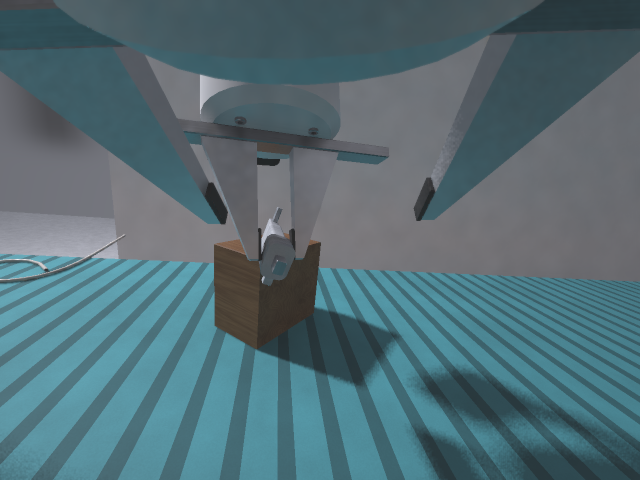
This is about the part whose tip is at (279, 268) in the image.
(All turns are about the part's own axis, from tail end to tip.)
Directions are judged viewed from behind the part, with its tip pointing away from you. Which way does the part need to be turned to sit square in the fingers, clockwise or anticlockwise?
Clockwise
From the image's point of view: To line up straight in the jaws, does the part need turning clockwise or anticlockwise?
Anticlockwise
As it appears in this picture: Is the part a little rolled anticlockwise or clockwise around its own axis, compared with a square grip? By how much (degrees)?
17° clockwise
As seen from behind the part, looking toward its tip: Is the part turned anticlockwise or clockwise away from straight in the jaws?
Anticlockwise
